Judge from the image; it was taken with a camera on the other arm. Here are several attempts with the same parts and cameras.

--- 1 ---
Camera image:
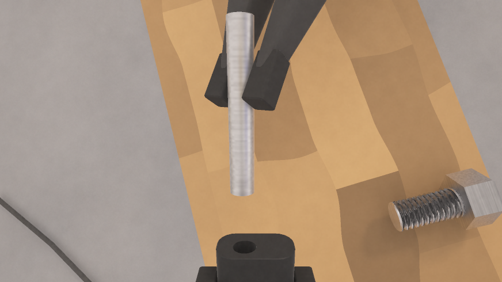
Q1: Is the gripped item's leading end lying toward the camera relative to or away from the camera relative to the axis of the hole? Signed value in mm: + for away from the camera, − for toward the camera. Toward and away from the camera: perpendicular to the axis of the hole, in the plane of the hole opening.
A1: -2.8
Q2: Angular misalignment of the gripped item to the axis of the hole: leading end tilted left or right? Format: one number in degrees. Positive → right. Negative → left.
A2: 0
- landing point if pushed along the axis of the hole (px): [243, 250]
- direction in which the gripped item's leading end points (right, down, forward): [0.00, 0.96, 0.28]

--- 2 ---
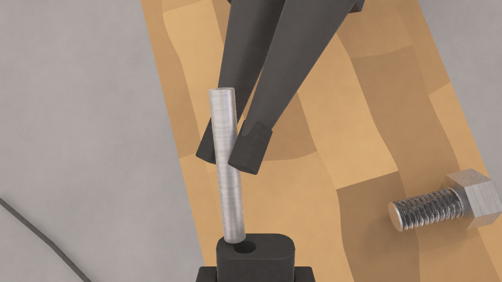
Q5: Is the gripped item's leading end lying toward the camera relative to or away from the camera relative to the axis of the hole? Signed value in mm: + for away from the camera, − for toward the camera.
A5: 4.0
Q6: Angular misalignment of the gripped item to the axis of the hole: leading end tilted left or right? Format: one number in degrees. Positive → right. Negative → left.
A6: 3
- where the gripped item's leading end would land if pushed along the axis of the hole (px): [235, 242]
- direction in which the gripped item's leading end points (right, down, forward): [0.05, 0.94, 0.35]

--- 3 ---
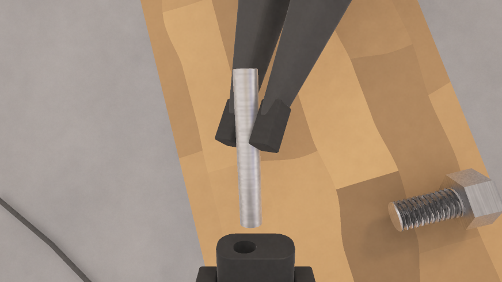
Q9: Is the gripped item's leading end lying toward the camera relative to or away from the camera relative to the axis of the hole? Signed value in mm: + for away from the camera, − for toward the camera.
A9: 3.7
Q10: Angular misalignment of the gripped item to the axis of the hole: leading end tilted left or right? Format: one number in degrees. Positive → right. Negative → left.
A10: 2
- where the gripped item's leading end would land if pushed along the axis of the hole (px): [251, 242]
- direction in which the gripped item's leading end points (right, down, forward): [0.03, 0.96, 0.26]

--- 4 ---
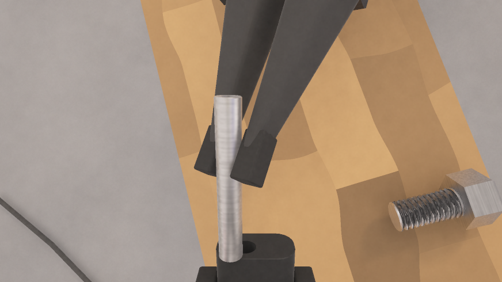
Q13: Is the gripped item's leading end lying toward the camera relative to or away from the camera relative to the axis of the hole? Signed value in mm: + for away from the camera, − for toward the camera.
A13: -6.3
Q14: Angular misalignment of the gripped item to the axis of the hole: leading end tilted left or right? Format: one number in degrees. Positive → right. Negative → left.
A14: -1
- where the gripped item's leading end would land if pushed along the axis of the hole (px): [230, 255]
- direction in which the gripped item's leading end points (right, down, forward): [-0.01, 0.95, 0.33]

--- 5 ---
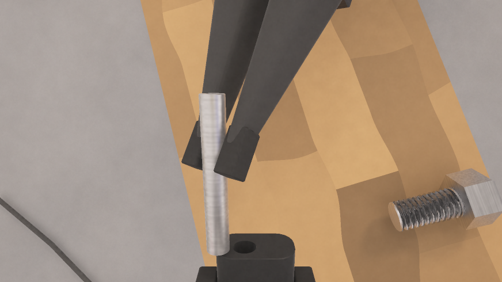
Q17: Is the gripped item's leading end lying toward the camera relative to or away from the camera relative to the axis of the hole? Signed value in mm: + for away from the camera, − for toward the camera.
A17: -2.2
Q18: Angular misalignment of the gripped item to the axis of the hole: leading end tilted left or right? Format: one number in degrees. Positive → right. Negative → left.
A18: 0
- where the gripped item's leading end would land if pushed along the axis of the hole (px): [218, 251]
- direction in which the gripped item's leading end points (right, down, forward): [0.00, 0.96, 0.28]

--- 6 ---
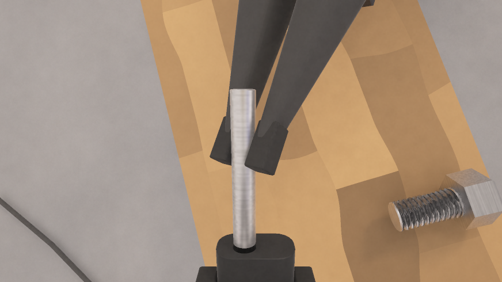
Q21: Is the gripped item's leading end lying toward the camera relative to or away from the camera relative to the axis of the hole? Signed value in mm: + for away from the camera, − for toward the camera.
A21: 0.0
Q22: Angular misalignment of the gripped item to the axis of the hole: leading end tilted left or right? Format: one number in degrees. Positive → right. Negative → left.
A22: 0
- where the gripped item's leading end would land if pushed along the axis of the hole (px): [244, 246]
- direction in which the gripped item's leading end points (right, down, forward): [0.00, 0.96, 0.28]

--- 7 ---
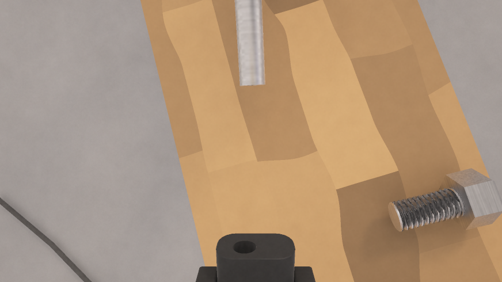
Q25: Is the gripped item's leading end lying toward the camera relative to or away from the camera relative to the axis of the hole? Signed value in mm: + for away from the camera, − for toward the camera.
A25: 2.6
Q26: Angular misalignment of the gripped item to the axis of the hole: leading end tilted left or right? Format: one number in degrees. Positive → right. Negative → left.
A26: 3
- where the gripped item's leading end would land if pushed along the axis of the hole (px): [253, 243]
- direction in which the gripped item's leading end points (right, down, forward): [0.05, 0.97, 0.24]

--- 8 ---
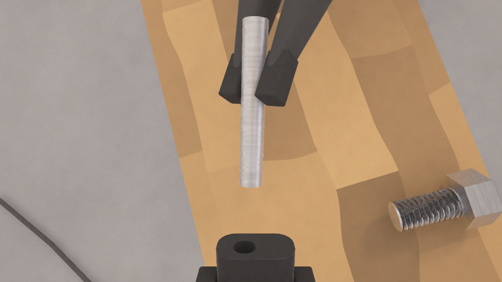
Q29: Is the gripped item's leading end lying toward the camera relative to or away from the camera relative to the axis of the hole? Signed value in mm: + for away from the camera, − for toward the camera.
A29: 4.6
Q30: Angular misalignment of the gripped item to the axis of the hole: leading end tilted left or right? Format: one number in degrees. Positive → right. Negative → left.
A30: -2
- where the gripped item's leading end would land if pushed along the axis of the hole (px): [250, 241]
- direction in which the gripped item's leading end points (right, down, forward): [-0.03, 0.97, 0.24]
